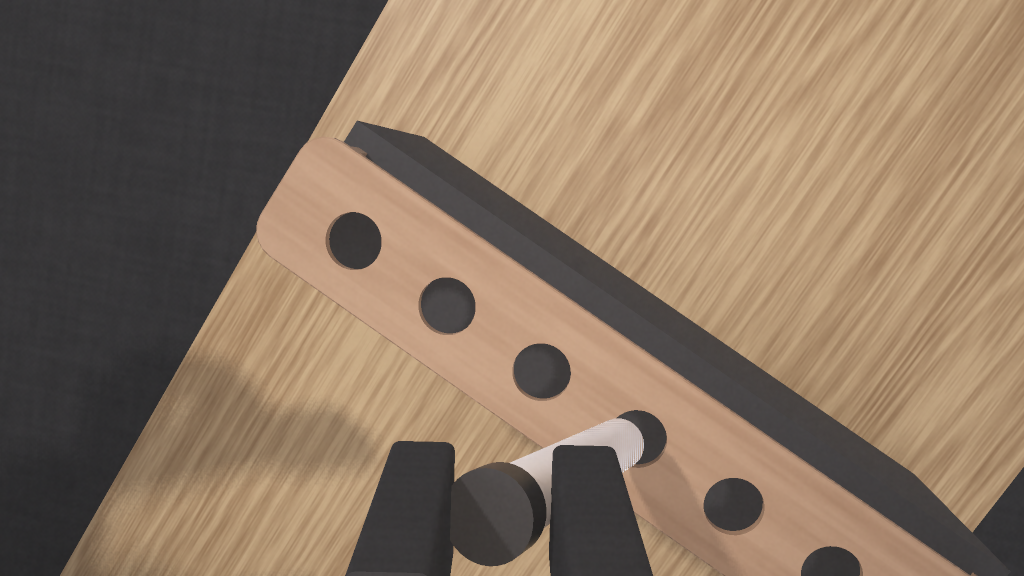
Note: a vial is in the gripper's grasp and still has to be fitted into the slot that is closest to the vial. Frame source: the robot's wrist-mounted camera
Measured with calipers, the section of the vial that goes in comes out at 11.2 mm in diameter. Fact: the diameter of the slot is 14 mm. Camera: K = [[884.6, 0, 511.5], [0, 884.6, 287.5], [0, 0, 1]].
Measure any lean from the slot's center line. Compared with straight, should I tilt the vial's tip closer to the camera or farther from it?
Closer to the camera.
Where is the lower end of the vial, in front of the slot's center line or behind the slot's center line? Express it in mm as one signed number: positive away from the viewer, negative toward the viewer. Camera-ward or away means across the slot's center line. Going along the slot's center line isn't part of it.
-3.0
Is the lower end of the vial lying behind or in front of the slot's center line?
In front
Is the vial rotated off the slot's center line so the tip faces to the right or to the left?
Right
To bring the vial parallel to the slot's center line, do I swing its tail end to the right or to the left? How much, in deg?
Right, 13°
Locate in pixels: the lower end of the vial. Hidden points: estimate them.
(619, 443)
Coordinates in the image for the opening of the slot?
(637, 439)
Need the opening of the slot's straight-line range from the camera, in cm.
21.5 cm
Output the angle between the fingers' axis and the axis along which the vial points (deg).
24°
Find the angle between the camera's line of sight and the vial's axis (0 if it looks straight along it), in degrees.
15°
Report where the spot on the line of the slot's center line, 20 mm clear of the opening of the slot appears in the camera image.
(637, 465)
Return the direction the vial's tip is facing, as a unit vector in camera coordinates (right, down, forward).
[0.35, 0.04, 0.94]
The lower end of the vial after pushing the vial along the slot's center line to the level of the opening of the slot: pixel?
(620, 426)
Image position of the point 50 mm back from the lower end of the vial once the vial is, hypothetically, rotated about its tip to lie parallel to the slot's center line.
(616, 529)
